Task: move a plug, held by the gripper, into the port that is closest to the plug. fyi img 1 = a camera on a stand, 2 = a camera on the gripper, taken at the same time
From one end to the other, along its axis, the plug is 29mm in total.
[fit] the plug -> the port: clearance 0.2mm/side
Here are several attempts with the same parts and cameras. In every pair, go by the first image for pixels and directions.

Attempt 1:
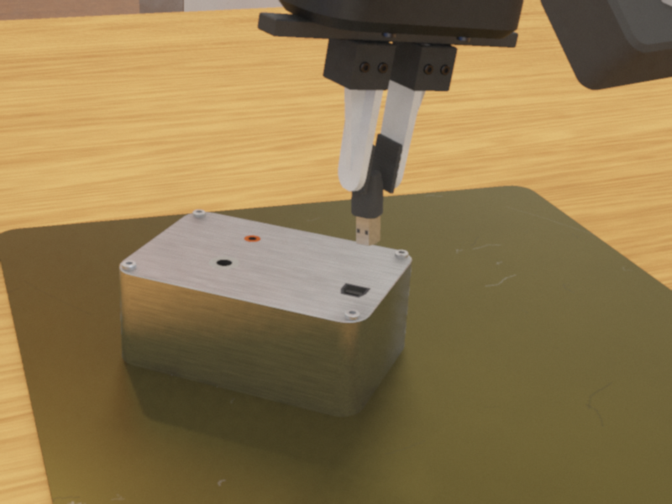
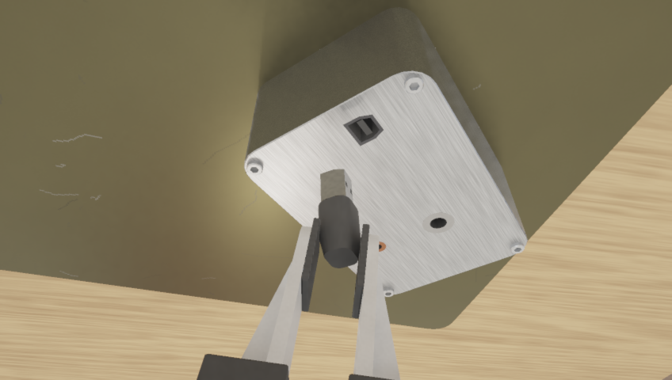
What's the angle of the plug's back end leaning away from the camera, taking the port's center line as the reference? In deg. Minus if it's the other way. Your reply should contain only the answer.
1

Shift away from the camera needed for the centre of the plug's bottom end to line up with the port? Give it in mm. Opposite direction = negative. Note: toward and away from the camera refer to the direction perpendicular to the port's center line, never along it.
-9.9

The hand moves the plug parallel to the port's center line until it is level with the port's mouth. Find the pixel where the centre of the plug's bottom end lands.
[364, 280]

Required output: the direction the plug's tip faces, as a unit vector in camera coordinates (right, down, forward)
[0.00, 0.92, 0.40]

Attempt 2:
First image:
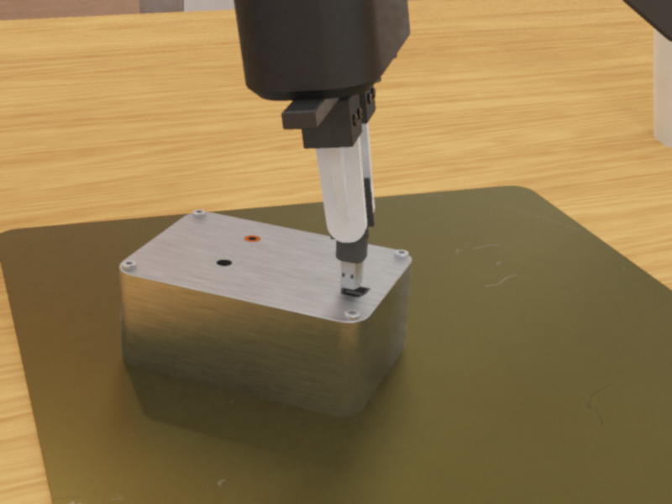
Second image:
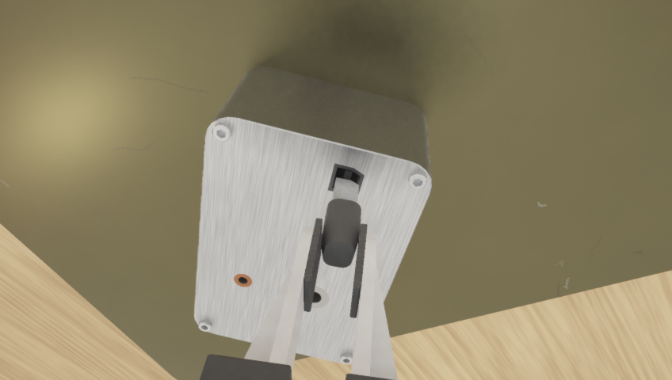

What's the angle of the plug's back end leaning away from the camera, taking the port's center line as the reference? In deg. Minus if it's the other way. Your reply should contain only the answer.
-2

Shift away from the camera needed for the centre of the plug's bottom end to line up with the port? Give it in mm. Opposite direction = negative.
-0.2

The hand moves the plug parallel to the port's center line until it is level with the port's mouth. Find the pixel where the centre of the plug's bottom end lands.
[349, 290]

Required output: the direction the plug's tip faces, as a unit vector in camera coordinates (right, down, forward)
[-0.04, 0.90, 0.44]

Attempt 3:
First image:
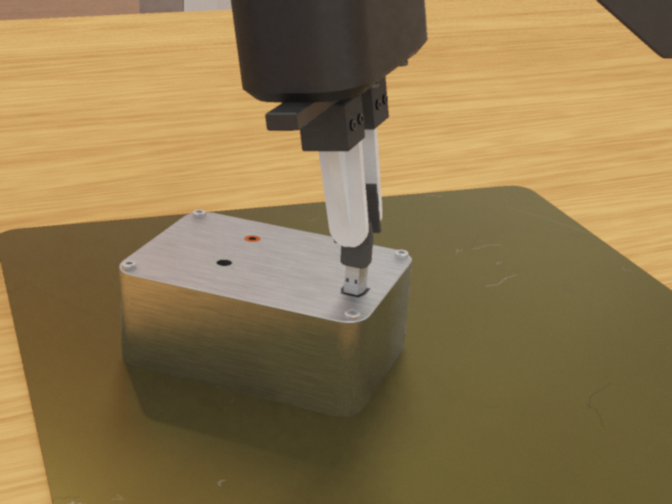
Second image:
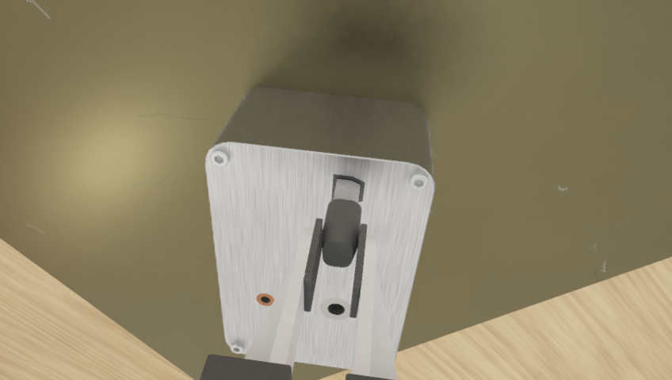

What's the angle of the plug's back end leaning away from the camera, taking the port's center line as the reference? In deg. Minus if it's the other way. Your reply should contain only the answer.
0

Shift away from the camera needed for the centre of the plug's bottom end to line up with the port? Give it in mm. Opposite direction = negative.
0.0

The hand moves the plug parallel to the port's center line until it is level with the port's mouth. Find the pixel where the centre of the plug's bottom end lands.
[353, 290]

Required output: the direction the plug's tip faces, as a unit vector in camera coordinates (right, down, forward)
[-0.05, 0.91, 0.41]
